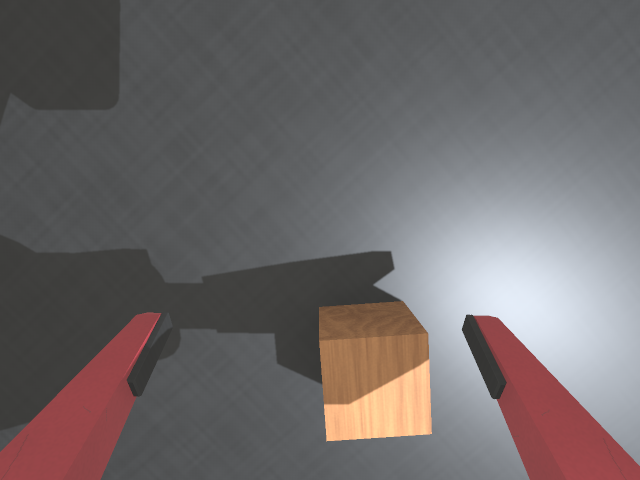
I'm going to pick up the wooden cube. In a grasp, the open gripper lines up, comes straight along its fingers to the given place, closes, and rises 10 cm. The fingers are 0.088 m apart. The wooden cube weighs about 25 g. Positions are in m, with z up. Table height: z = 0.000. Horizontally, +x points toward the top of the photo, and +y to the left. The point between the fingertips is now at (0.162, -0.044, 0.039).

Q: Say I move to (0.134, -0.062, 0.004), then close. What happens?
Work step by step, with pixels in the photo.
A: Open fingertips: (254, 355) and (470, 357)
Their height above the table: 0.004 m
Way in: clear.
The fingers overlap it by 0.034 m from their tips.
Width at the pads: 0.034 m
Once gripped, the pads press on it head-on.
Weight: about 25 g
Center of mass: (369, 363)
The pads can hold that.
Answer: It's held firmly, and lifts cleanly.

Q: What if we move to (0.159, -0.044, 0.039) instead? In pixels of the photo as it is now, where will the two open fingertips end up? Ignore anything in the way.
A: (171, 327) and (462, 330)

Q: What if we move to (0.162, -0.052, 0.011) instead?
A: (224, 294) and (457, 296)

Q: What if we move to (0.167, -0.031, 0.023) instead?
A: (151, 290) and (408, 292)

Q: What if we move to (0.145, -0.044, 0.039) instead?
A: (174, 373) and (460, 375)

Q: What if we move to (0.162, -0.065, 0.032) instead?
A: (247, 312) and (522, 314)
